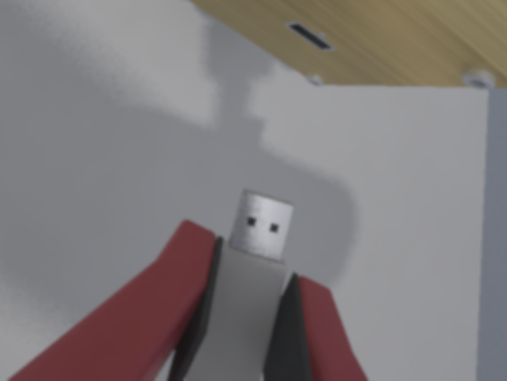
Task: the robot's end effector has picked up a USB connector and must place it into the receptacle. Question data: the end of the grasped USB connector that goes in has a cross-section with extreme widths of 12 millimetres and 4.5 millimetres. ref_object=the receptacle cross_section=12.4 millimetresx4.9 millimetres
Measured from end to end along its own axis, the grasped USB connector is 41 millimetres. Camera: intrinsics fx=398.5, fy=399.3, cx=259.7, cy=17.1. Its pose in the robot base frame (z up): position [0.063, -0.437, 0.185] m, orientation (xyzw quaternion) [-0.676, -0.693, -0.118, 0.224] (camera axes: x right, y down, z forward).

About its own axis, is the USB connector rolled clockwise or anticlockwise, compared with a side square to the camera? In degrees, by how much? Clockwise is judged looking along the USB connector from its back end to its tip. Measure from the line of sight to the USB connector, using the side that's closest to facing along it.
Clockwise, 11°

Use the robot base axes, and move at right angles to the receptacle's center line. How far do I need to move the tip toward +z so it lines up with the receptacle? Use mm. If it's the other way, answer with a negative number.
-0.8

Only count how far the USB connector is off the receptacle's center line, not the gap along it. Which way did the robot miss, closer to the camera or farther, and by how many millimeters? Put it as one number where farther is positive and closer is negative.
+2.5 mm

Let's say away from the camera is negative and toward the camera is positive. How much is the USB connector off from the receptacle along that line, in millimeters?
-2.5 mm

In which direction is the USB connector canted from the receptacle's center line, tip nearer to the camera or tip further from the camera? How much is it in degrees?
Nearer, 7°

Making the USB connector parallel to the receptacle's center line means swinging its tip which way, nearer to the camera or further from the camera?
Further

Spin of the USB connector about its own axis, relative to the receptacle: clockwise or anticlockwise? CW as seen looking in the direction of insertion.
Anticlockwise

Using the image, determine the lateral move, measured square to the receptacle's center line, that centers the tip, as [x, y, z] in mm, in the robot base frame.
[-3.1, -5.5, -0.8]

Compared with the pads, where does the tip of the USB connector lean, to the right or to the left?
Left

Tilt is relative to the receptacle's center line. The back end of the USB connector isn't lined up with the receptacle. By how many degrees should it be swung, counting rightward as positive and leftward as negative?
-8°

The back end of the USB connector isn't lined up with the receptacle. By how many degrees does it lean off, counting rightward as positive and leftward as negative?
+8°

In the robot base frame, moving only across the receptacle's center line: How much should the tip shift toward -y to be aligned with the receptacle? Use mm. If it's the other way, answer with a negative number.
5.5

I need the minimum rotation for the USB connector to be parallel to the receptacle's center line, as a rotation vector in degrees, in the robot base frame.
[-1, -1, -11]

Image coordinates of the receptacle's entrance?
(310, 36)

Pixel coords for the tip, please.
(268, 196)

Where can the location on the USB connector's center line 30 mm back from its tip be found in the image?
(229, 343)

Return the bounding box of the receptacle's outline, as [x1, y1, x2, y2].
[287, 23, 332, 49]

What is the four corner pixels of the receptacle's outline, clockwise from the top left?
(287, 25), (297, 23), (332, 47), (321, 49)

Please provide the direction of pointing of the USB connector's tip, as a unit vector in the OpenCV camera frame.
[0.28, -0.92, 0.27]

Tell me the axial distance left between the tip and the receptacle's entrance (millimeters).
39.9 mm

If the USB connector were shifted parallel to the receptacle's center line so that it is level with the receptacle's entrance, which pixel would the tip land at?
(329, 48)

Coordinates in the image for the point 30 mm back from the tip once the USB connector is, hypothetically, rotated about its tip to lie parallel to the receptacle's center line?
(208, 341)
